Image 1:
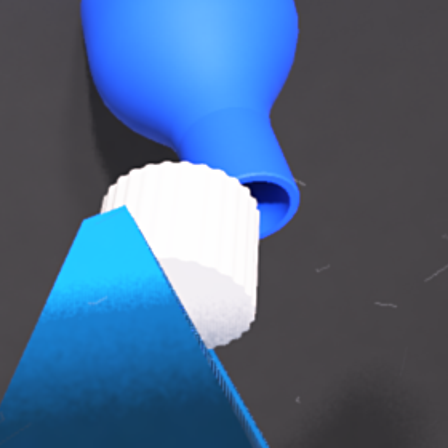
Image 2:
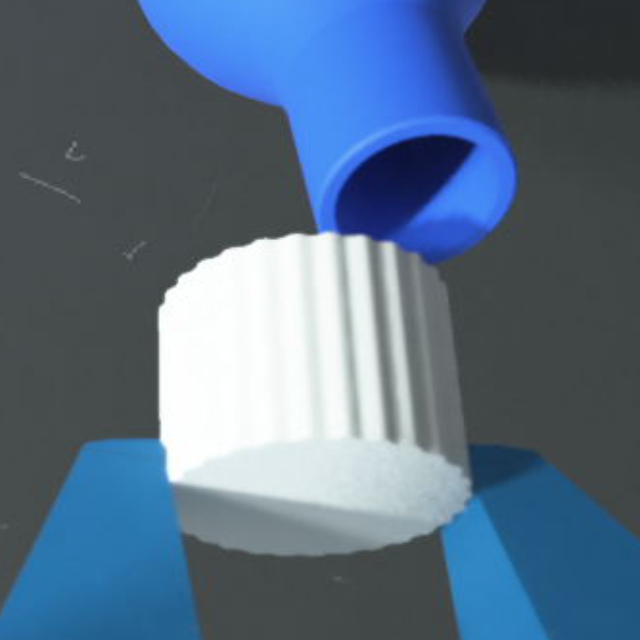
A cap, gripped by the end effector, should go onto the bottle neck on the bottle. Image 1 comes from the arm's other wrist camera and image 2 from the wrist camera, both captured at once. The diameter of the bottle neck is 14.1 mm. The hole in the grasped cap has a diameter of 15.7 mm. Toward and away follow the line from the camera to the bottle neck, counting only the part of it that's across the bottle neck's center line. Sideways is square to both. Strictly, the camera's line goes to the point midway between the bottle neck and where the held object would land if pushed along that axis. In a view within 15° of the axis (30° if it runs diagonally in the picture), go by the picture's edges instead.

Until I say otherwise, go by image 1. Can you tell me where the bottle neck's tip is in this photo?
[248, 210]
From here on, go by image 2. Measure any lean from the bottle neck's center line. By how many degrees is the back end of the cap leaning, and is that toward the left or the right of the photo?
9°, toward the left.
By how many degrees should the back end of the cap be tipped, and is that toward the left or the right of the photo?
9°, toward the right.
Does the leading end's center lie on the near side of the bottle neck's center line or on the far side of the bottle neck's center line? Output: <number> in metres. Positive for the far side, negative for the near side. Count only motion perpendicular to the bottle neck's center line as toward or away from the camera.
0.005
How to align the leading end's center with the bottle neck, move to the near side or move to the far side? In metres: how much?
near side, 0.005 m
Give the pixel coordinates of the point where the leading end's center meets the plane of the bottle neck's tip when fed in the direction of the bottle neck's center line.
[293, 287]
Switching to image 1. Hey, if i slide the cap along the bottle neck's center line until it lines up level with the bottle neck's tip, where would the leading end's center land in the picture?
[173, 201]
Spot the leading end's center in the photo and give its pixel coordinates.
[177, 216]
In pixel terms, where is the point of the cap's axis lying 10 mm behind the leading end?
[170, 273]
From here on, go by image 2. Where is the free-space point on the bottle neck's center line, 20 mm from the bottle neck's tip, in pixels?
[486, 404]
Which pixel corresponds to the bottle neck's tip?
[416, 200]
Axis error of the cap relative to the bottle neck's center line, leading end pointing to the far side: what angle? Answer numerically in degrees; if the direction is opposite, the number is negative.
-13
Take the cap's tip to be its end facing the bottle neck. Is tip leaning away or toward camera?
toward
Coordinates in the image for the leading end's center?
[299, 313]
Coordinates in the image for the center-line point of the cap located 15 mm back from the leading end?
[311, 495]
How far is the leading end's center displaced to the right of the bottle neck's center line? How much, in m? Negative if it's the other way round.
-0.010
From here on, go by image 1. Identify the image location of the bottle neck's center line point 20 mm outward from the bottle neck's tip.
[287, 321]
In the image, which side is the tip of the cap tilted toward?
Right
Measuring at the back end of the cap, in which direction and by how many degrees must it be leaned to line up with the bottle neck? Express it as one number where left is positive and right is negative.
-15°
